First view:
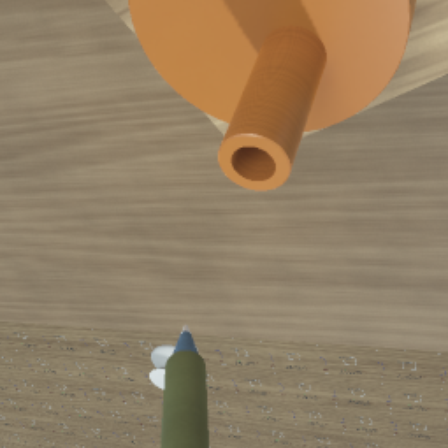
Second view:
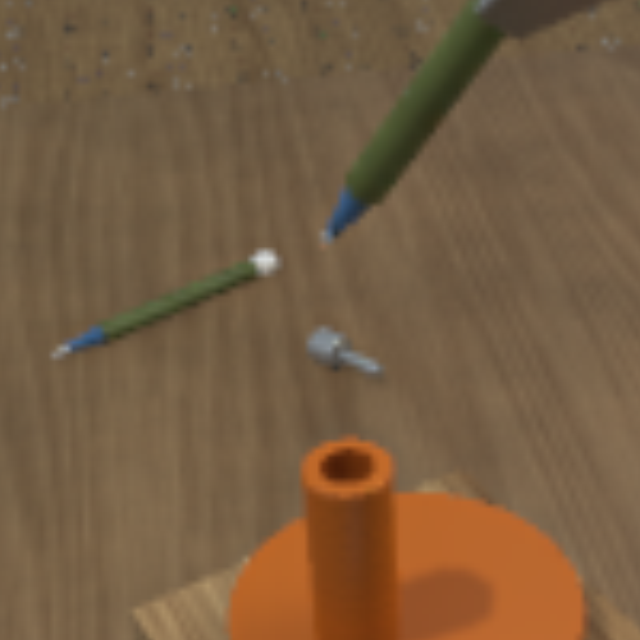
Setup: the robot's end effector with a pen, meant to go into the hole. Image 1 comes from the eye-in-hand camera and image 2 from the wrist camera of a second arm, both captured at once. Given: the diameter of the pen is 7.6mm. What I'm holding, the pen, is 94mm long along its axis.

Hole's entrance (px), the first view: (253, 164)
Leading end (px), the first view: (185, 326)
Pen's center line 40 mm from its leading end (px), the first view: (185, 434)
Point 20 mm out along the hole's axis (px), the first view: (231, 224)
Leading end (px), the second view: (322, 246)
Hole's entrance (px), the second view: (347, 466)
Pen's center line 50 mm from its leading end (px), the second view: (452, 66)
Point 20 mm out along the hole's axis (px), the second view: (342, 381)
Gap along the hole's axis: 48 mm
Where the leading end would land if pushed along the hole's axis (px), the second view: (336, 459)
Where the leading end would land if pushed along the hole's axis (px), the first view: (244, 170)
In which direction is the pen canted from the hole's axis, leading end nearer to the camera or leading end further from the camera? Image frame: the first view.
Further
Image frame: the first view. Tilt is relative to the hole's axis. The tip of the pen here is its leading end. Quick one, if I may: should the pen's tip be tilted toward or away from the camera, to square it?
Toward
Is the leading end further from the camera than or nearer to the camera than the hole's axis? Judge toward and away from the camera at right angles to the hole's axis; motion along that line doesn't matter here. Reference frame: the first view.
Further
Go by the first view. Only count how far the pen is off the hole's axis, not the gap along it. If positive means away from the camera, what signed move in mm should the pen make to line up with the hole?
-3 mm
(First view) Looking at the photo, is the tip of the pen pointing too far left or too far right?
It's pointing too far left.
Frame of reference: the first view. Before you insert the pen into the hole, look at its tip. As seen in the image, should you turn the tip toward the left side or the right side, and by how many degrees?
The right side, 9 degrees
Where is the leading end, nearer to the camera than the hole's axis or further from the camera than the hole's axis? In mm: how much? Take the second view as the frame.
Further, 2 mm
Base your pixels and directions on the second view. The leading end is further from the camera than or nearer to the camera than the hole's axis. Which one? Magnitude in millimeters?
Further, 2 mm
